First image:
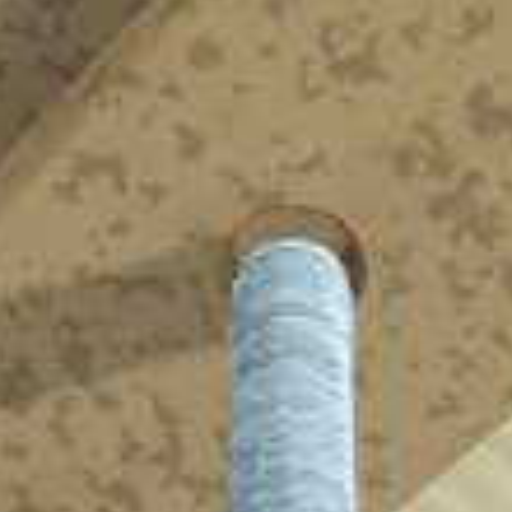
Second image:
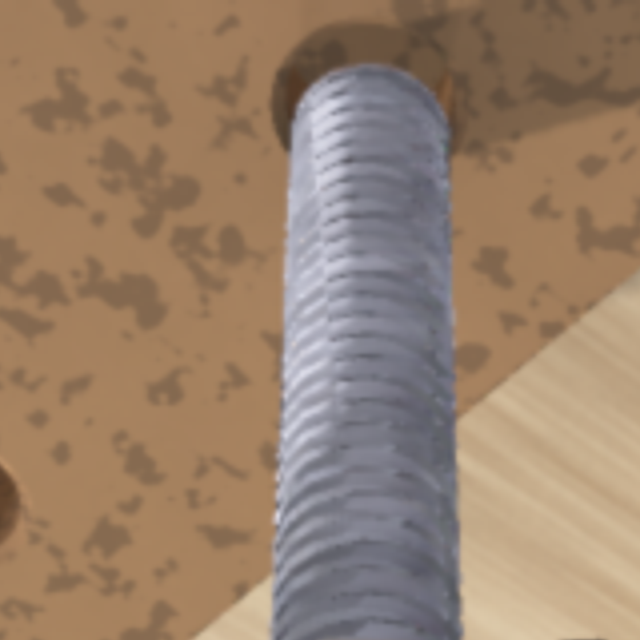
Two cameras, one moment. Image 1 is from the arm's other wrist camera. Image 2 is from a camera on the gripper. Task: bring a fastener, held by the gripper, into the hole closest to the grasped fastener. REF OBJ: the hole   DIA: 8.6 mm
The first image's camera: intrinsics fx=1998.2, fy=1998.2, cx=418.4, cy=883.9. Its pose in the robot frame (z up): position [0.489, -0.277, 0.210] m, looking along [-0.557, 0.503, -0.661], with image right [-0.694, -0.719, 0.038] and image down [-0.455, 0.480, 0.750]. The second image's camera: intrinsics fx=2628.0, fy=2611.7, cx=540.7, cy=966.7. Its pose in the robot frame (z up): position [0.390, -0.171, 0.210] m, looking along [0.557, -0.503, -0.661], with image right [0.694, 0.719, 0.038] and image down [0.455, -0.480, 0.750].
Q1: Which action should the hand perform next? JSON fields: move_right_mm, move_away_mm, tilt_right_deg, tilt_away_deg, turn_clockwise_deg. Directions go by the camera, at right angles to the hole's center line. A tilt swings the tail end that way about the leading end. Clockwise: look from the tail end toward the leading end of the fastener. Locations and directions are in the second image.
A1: {"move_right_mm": 0.0, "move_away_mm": 0.0, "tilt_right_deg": 0, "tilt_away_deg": 0, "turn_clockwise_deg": 0}
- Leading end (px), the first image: [292, 288]
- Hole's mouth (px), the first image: [292, 271]
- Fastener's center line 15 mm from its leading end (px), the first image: [291, 421]
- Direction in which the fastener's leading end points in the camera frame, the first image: [-0.04, -0.75, 0.66]
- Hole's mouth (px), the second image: [370, 109]
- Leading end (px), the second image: [370, 130]
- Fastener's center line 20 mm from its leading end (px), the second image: [368, 369]
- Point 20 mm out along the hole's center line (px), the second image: [368, 341]
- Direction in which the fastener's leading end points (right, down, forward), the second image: [-0.04, -0.75, 0.66]
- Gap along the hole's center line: 2.0 mm
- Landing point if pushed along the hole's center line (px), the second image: [370, 109]
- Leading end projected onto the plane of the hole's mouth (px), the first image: [292, 271]
